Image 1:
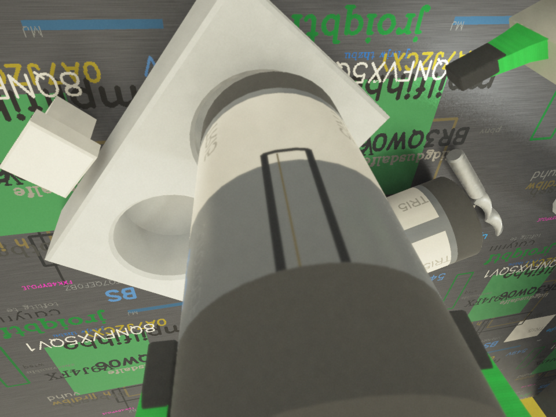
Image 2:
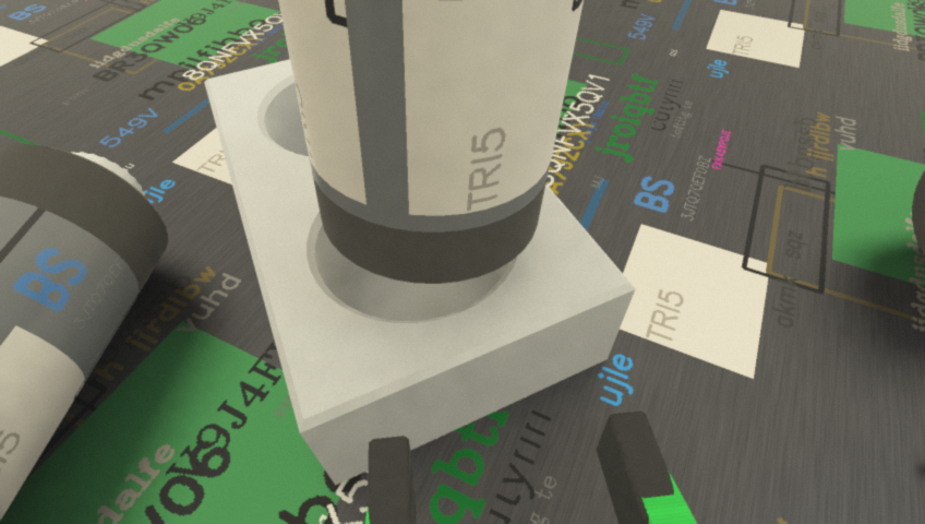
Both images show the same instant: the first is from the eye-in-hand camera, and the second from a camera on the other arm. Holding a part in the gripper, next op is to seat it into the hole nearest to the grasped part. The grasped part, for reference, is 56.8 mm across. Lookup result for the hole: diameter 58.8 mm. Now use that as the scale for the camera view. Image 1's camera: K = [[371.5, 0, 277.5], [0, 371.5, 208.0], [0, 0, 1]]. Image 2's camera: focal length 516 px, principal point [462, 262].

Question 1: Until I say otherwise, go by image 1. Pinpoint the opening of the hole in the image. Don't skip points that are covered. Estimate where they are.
[260, 139]
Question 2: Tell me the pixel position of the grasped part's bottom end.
[272, 139]
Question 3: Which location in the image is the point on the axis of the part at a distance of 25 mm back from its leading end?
[278, 173]
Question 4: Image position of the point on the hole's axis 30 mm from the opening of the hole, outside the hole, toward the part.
[274, 176]
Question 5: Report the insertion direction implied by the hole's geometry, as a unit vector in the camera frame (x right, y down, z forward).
[-0.21, -0.63, 0.74]
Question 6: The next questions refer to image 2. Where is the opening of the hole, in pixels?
[414, 233]
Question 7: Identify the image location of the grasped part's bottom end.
[431, 209]
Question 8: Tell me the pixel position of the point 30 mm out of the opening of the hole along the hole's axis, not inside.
[403, 151]
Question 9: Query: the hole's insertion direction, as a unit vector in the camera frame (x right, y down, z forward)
[0.02, 0.63, 0.77]
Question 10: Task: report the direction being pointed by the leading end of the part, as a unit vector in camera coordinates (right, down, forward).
[-0.05, 0.70, 0.71]
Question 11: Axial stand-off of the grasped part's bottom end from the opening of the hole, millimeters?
14.8 mm
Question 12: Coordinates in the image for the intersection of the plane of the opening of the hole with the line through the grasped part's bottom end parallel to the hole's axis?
[434, 246]
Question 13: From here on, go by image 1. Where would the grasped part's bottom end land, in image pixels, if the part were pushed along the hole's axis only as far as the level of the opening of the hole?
[265, 122]
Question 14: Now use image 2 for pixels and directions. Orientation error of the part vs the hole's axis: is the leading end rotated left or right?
Left
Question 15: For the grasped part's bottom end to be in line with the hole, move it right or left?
Left
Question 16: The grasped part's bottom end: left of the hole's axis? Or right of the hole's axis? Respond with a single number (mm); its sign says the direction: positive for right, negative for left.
+5.4
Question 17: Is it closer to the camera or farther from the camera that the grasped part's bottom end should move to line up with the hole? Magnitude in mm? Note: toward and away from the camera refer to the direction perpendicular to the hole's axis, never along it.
6.0 mm farther
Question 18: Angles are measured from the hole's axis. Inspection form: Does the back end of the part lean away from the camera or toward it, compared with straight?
The back end leans 5° away from the camera.
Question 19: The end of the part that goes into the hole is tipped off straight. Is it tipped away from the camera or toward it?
toward
